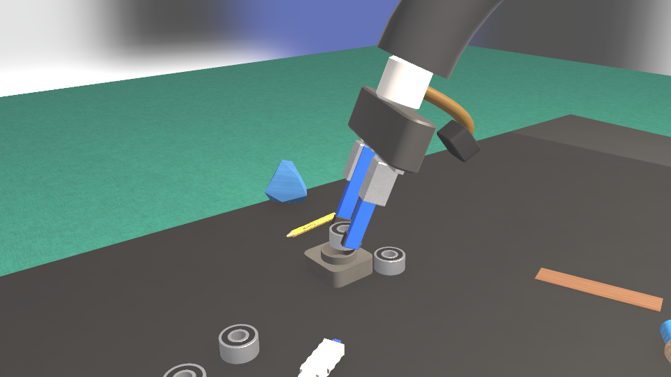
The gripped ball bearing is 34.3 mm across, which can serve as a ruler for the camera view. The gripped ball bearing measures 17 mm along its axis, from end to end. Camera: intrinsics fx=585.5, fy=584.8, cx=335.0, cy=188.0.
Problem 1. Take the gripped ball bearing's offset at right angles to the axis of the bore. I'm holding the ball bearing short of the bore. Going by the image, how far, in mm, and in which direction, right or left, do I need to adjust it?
7.2 mm, left
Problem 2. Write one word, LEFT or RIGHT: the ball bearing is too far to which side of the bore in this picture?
RIGHT
